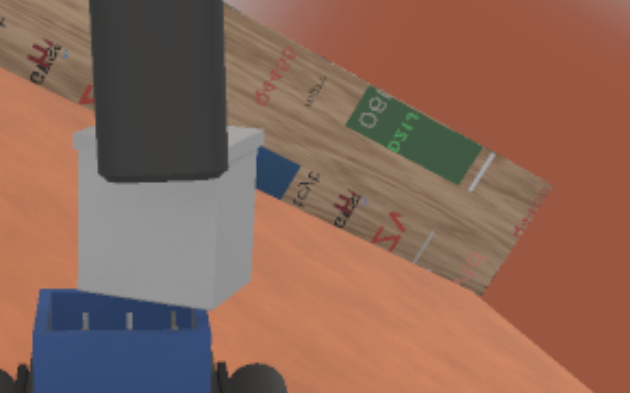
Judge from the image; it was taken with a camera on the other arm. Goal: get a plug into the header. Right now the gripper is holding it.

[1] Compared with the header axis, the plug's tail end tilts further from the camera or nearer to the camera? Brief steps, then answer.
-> If it were straight, the plug would be seen about 71° from end-on
It's seen about 73° from end-on
Its tail end leans 73 - 71 = 2° further from the camera, so its leading end points nearer to the camera
Final answer: Further
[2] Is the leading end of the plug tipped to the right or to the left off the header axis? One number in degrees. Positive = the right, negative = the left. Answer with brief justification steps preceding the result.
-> Leading end at (165, 287)
10 mm back along its center line: (167, 213)
If it were straight, that would be at (165, 214)
The difference has a component of 2.0 px to the right
At about 7.68 px/mm, that's 2.0 / 7.68 = 0.3 mm
Its tail end leans asin(0.3 / 10) = 2° that way, so its leading end points to the left
Final answer: -2
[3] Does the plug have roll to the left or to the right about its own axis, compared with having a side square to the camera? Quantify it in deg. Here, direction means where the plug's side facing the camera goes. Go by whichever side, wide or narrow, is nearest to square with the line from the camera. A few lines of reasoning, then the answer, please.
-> Across its leading end, its midline runs from (101, 277) to (232, 296)
Square to the camera, that would run from (94, 285) to (236, 289)
So it's rolled about 22° to the left
Final answer: 22° left
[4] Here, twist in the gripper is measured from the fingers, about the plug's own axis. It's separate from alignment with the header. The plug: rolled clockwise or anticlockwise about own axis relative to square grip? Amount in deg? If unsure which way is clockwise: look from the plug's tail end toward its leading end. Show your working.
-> Across its leading end, its midline runs from (101, 277) to (232, 296)
Square in the fingers, that would run from (94, 284) to (236, 289)
So it's rolled about 21° clockwise
Final answer: 21° clockwise
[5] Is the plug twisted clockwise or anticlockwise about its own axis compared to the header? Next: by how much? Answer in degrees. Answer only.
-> 24° clockwise
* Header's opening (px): (121, 310)
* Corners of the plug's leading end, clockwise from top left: (77, 291), (123, 264), (250, 282), (213, 312)
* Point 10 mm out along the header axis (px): (120, 238)
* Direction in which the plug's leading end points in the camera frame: [-0.03, 0.96, 0.29]
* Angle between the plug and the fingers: 6°
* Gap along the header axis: 3.7 mm
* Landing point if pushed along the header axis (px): (165, 313)
